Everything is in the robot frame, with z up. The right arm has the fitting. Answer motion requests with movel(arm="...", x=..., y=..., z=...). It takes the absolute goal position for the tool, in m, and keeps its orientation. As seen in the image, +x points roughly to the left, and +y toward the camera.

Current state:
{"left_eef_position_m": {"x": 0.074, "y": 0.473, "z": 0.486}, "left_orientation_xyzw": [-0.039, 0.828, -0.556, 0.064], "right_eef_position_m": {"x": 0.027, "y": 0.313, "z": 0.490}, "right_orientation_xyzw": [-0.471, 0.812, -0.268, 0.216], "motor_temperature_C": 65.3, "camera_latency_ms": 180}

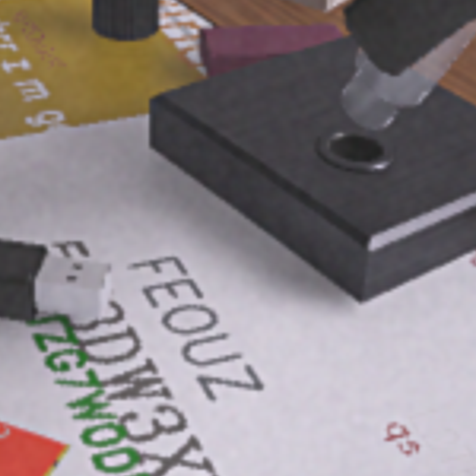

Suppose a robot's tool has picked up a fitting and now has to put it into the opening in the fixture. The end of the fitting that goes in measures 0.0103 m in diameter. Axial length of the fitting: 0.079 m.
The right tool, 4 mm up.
movel(arm="right", x=0.027, y=0.313, z=0.494)
